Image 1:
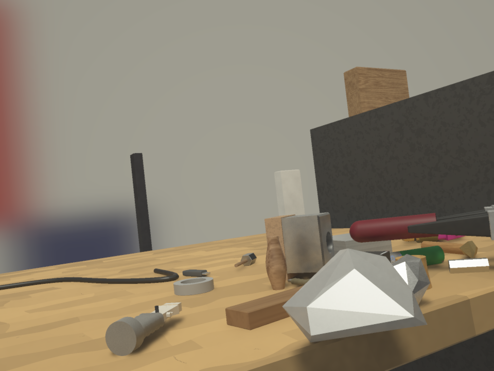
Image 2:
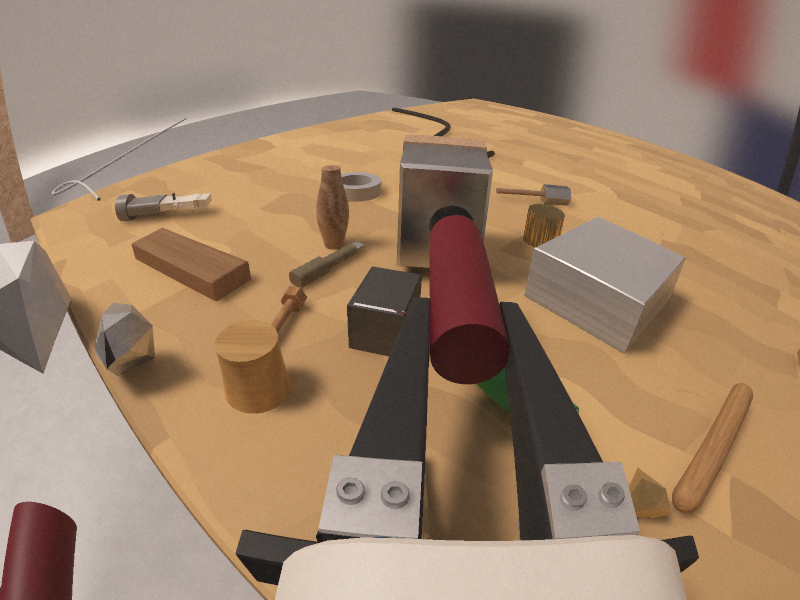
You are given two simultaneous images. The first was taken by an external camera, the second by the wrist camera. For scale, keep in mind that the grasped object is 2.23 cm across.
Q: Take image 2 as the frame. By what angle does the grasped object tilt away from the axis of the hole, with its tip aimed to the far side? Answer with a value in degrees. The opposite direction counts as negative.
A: 0.7
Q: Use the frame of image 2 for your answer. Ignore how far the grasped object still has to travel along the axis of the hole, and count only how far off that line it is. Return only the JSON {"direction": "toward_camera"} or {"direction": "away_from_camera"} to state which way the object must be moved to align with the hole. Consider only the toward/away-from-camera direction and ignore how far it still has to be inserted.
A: {"direction": "away_from_camera"}
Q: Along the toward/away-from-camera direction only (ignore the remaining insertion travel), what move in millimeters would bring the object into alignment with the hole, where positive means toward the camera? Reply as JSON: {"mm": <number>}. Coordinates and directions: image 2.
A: {"mm": -8.5}
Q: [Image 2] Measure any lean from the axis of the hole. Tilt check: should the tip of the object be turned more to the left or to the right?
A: right
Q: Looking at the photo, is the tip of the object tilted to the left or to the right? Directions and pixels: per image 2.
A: To the left.
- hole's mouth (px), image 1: x=329, y=242
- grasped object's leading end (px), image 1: x=349, y=232
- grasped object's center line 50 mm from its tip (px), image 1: x=400, y=227
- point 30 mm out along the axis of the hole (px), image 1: x=358, y=240
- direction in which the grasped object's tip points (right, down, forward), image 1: [-0.91, 0.13, 0.40]
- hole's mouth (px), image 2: x=451, y=226
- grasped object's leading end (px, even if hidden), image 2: x=454, y=230
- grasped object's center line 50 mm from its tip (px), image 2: x=462, y=292
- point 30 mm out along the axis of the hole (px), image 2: x=453, y=255
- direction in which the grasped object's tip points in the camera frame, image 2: [0.06, -0.56, 0.83]
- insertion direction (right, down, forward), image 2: [0.09, -0.57, 0.82]
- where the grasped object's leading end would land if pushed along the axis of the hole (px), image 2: x=452, y=210
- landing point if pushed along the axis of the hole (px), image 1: x=328, y=234
